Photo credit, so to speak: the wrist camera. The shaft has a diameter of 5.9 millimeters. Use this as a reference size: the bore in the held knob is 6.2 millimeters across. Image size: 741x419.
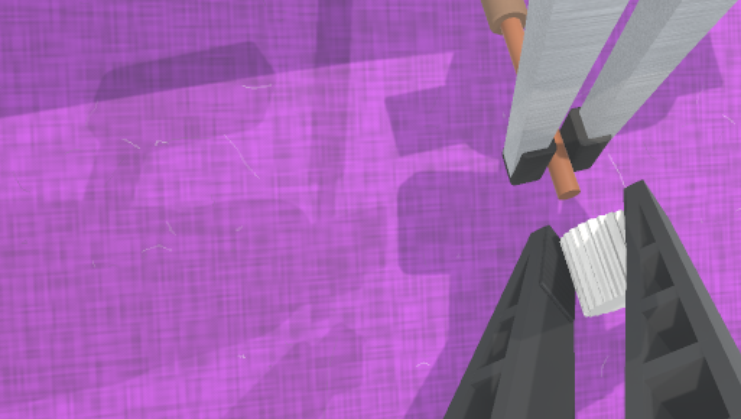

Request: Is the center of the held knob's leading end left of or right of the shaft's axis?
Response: Right

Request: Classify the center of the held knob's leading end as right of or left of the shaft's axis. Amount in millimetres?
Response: Right, 4 mm

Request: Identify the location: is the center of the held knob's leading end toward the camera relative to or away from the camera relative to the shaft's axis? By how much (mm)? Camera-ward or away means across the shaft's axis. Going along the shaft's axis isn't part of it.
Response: Away, 1 mm

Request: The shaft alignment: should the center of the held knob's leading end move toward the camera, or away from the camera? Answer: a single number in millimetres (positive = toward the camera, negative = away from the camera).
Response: 1

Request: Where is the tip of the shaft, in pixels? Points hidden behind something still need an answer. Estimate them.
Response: x=569, y=194

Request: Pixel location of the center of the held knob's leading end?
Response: x=600, y=227

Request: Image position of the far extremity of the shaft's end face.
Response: x=570, y=198

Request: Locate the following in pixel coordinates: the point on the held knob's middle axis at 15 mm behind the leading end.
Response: x=621, y=286

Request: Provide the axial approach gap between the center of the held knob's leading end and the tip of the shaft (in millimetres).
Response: 10 mm

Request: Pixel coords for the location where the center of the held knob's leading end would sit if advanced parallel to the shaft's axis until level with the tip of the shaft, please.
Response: x=587, y=190

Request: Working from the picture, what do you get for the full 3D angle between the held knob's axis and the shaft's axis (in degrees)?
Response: 0°
